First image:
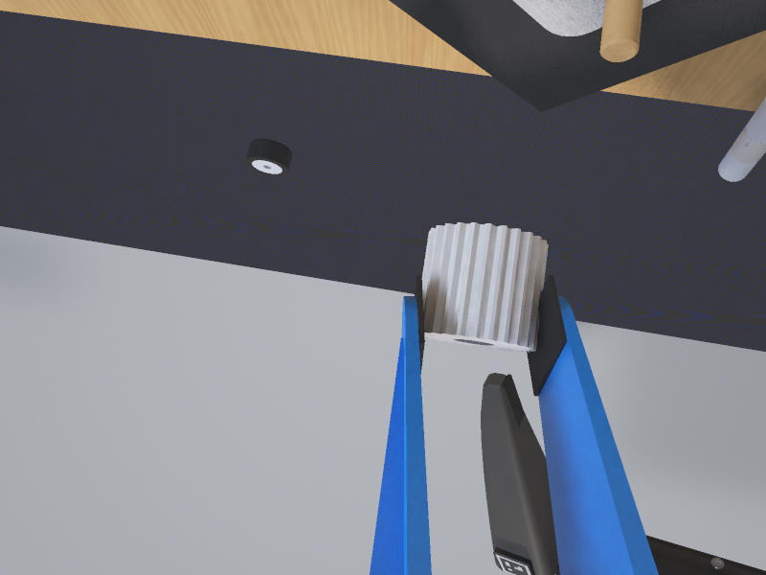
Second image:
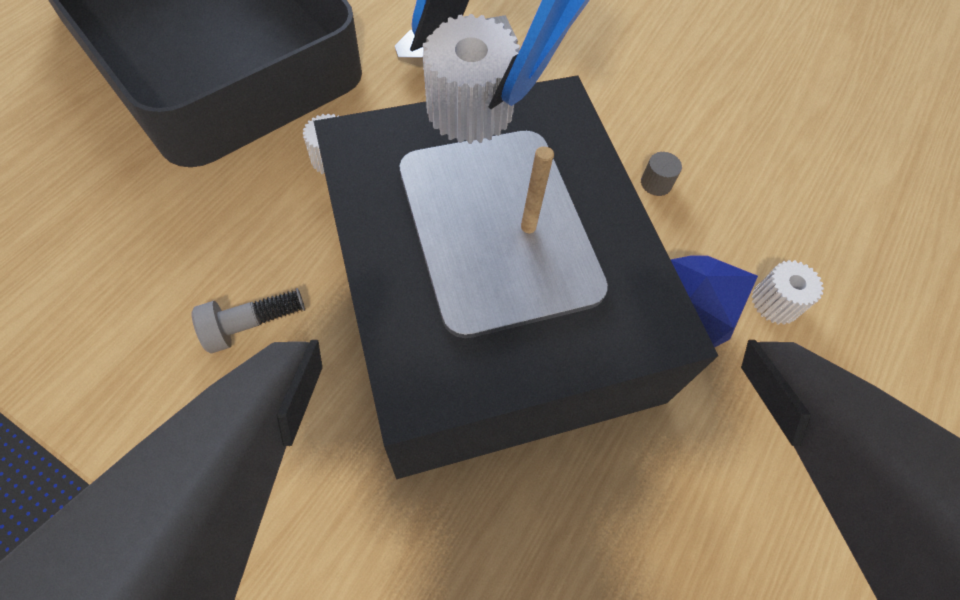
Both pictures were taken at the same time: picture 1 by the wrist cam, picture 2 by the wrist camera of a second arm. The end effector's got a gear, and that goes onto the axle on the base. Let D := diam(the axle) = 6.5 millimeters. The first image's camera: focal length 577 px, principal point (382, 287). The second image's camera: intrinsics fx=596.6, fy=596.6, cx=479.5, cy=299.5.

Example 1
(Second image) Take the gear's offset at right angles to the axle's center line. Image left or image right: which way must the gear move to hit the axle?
Image right
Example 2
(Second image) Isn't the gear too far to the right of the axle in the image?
No
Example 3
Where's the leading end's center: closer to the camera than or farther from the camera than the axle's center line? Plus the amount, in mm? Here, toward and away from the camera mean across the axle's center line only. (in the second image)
14.9 mm closer
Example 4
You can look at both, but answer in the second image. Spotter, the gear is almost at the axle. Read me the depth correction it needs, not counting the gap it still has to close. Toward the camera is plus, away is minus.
-14.9 mm
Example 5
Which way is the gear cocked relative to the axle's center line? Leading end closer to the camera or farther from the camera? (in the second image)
farther
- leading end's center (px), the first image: (487, 239)
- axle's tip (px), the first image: (618, 52)
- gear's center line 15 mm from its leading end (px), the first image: (478, 309)
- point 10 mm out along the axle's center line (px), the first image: (614, 102)
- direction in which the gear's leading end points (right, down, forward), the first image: [0.15, -0.98, 0.15]
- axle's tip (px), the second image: (544, 152)
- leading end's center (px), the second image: (470, 108)
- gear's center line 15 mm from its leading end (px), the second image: (470, 69)
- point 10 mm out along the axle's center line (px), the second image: (549, 132)
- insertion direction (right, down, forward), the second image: [-0.05, 0.46, 0.89]
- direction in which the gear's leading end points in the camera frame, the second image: [-0.03, 0.40, 0.92]
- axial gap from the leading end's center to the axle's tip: 30.4 mm
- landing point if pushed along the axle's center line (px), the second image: (466, 176)
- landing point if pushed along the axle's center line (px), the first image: (505, 111)
